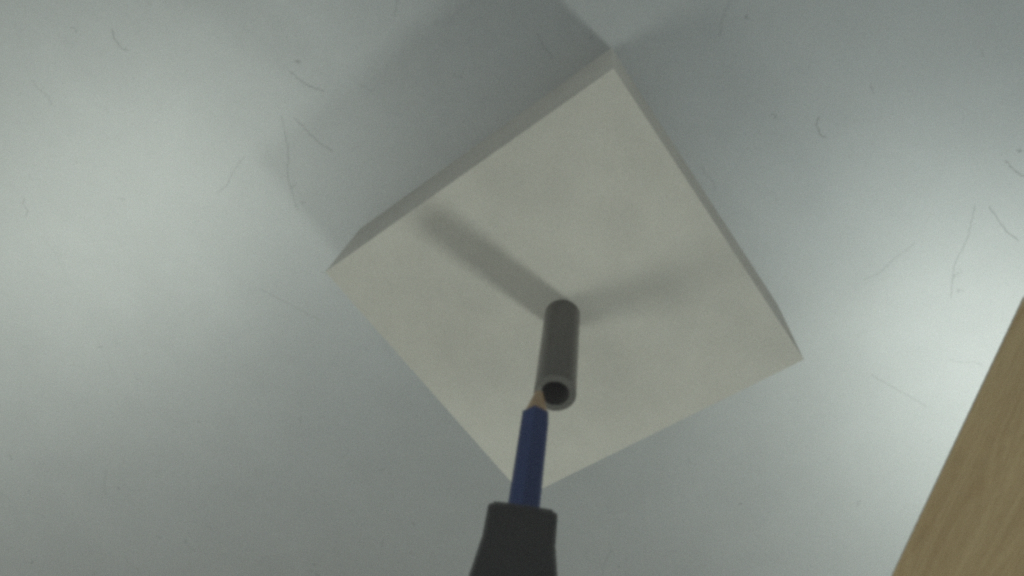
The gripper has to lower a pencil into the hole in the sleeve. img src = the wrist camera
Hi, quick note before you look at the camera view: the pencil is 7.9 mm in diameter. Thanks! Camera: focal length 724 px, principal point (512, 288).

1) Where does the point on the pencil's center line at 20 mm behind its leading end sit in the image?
(533, 430)

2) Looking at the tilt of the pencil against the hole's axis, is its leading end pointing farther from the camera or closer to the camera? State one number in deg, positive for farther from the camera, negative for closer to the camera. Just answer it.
0

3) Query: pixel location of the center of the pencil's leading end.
(539, 386)

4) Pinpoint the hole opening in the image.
(555, 393)

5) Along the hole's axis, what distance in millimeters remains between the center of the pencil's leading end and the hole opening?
5 mm

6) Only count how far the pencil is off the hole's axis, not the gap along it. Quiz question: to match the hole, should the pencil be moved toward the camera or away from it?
Away from it

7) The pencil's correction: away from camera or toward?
Away from the camera.

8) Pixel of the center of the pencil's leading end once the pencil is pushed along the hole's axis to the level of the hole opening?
(540, 377)

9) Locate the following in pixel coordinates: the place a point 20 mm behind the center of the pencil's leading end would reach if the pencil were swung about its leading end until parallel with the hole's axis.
(533, 430)

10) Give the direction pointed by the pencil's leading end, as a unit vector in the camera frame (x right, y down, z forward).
[0.11, -0.44, 0.89]
